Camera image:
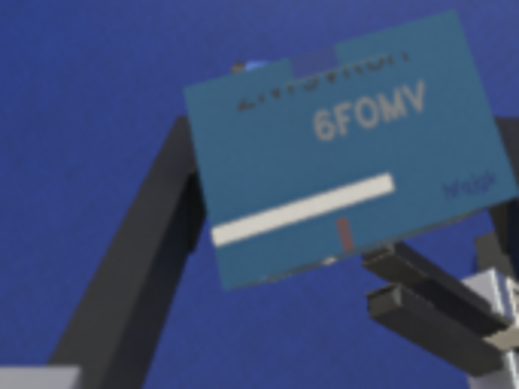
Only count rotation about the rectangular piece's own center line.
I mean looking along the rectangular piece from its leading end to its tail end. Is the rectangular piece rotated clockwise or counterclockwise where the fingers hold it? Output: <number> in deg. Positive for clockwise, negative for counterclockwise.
16

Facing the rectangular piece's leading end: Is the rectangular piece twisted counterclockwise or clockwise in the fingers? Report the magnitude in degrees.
Clockwise, 16°
